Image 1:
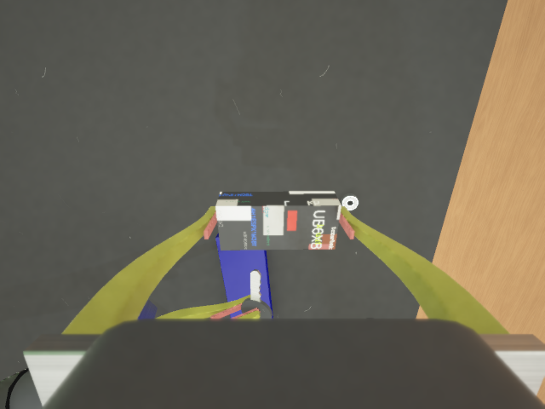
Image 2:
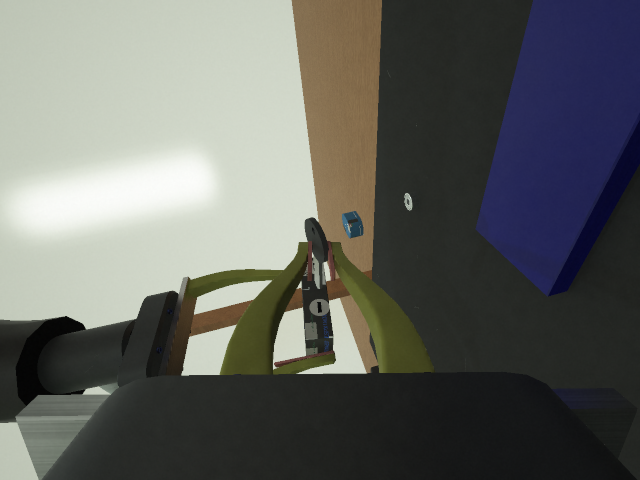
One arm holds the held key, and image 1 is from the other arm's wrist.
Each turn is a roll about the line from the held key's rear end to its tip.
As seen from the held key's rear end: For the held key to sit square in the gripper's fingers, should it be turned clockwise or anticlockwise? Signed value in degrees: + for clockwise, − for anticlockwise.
+25
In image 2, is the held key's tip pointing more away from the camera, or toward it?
away
